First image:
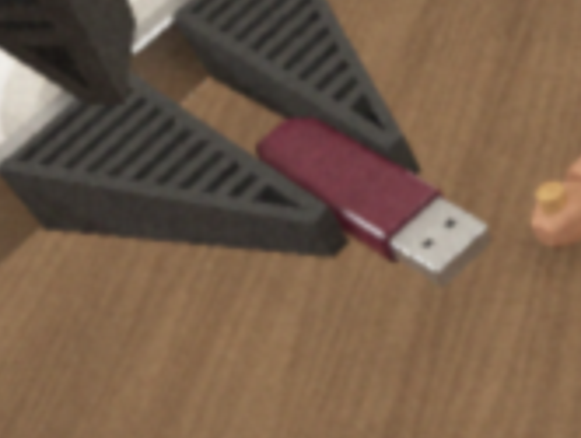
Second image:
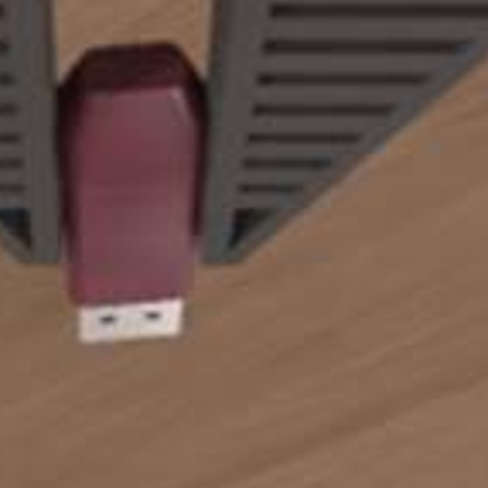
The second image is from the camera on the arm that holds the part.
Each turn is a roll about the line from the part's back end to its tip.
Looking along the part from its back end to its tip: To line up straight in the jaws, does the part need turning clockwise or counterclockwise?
clockwise
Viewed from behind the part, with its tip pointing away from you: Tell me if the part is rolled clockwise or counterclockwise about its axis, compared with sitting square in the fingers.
counterclockwise
